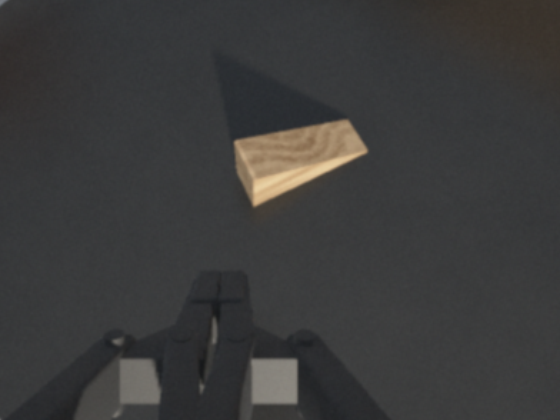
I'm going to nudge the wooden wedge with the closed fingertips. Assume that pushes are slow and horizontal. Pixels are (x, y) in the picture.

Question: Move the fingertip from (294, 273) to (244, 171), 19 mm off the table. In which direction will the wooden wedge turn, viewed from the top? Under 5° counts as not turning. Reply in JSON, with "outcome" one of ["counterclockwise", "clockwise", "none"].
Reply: {"outcome": "clockwise"}
